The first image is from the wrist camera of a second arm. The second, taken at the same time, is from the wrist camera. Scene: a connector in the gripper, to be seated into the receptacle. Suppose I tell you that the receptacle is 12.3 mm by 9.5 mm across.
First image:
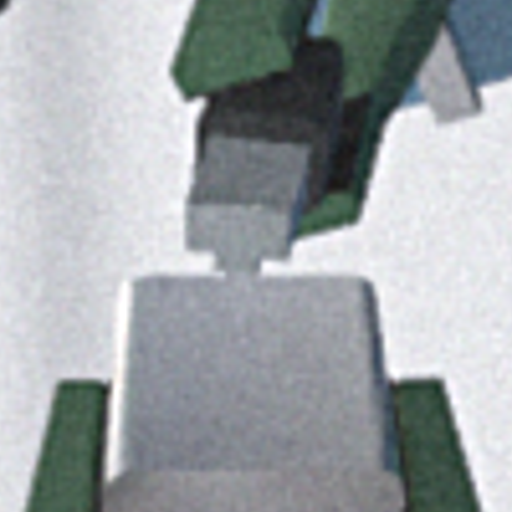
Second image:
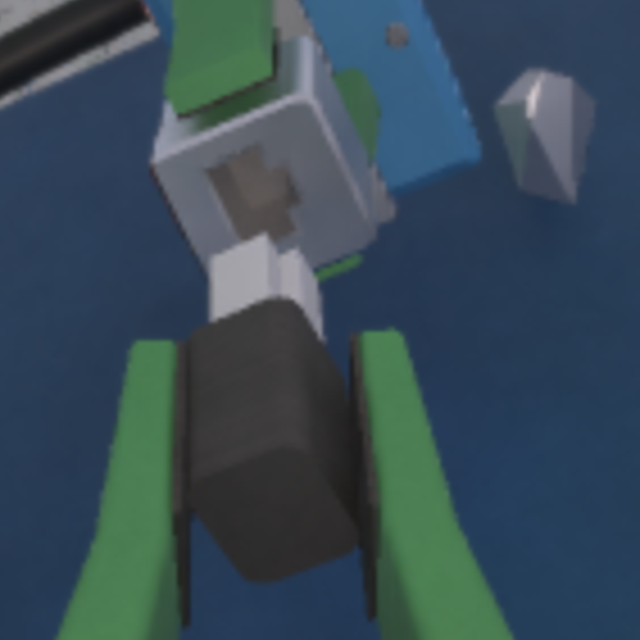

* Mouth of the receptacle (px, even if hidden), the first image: (238, 364)
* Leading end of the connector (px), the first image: (236, 232)
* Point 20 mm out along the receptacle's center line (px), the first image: (237, 252)
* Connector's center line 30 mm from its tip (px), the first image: (277, 105)
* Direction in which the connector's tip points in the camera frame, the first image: [-0.19, 0.58, -0.79]
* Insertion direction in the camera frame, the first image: [-0.02, 0.57, -0.82]
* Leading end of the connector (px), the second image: (262, 283)
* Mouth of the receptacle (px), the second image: (251, 200)
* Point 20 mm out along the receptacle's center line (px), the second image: (246, 263)
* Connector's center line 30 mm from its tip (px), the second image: (271, 459)
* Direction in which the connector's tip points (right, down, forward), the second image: [0.03, -0.59, 0.81]
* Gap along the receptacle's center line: 27.8 mm
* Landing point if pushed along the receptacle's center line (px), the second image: (268, 194)
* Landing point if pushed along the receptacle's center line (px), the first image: (238, 384)
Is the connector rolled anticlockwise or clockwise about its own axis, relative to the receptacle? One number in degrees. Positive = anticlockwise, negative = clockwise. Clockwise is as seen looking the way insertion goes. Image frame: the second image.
3
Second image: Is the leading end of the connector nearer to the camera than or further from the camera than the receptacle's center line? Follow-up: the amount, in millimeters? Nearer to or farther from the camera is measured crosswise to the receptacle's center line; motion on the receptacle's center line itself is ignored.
Nearer, 1.1 mm
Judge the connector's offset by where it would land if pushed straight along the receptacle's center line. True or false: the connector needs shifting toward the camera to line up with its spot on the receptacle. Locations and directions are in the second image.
False
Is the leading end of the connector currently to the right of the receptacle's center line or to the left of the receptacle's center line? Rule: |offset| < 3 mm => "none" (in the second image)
none
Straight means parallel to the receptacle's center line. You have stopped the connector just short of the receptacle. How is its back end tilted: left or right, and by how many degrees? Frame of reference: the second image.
Right, 4°
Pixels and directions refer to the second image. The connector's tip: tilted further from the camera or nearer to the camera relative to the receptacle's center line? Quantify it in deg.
Nearer, 9°
